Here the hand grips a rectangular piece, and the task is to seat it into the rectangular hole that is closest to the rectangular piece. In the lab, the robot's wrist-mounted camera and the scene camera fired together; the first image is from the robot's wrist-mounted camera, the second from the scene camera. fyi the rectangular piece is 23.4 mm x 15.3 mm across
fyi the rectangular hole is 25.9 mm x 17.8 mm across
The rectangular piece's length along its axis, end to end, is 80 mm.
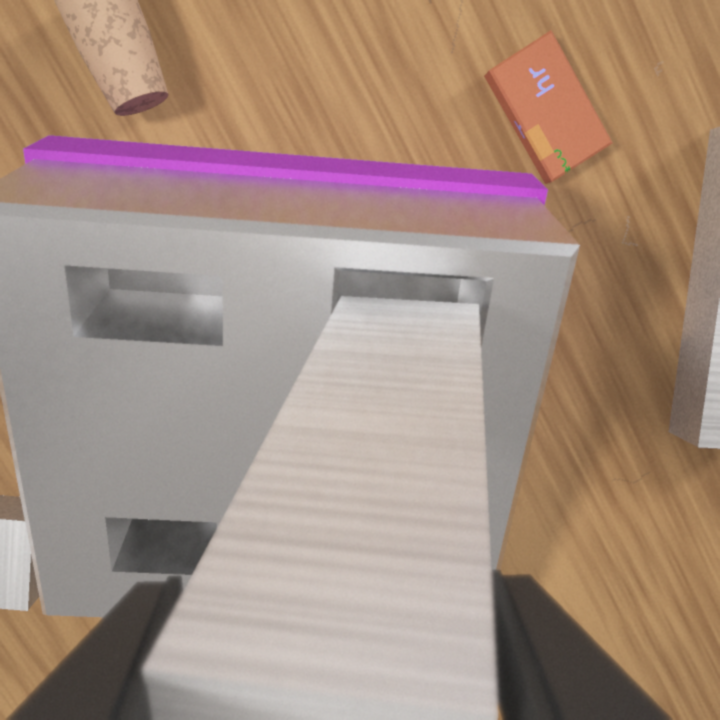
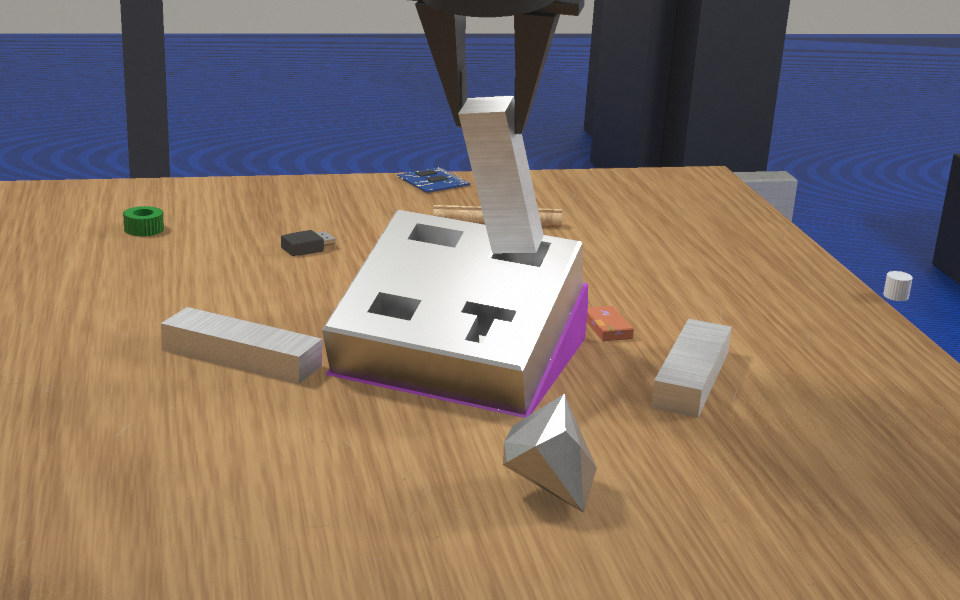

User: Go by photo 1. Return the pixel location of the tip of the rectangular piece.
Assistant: (407, 341)
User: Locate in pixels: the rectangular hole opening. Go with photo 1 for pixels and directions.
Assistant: (408, 324)
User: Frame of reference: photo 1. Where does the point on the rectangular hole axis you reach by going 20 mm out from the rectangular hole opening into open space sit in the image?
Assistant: (419, 380)
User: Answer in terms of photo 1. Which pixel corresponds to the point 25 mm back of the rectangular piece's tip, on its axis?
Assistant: (393, 407)
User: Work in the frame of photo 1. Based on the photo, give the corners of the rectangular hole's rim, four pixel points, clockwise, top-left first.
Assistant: (339, 272), (487, 283), (471, 371), (333, 363)
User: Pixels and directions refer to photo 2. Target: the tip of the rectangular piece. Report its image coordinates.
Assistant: (517, 244)
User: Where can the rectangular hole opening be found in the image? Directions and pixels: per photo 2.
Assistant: (519, 250)
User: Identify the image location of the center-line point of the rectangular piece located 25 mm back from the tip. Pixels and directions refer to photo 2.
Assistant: (508, 202)
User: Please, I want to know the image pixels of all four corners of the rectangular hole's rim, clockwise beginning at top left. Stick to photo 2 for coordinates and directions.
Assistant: (501, 235), (549, 243), (538, 265), (490, 257)
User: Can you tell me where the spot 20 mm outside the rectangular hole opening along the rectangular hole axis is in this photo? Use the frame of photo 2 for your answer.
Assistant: (518, 219)
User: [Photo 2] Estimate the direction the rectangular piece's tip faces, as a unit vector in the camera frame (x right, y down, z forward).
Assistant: [0.21, 0.81, 0.56]
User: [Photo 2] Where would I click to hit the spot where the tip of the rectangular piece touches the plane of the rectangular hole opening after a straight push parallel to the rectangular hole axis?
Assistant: (518, 251)
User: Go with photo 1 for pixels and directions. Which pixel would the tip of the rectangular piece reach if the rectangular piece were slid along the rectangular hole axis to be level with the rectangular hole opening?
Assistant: (405, 329)
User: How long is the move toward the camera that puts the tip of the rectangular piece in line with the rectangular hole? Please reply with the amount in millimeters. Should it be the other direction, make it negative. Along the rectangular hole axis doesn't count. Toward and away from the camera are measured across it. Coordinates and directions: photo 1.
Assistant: +1
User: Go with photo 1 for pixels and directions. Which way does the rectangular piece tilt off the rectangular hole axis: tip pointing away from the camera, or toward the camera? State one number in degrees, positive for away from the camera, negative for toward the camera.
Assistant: +7
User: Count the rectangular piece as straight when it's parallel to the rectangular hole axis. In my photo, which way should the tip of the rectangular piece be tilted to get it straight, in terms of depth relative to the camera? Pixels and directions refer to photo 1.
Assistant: Toward the camera
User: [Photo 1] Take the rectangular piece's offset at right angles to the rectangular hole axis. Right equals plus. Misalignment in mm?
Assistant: -1 mm
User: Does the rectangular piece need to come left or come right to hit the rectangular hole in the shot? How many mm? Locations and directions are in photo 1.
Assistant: Right, 1 mm
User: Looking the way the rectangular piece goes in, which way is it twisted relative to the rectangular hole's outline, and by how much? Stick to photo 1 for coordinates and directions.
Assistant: Counterclockwise, 4°
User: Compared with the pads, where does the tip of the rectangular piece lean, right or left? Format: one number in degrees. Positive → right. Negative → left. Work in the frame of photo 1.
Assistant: +10
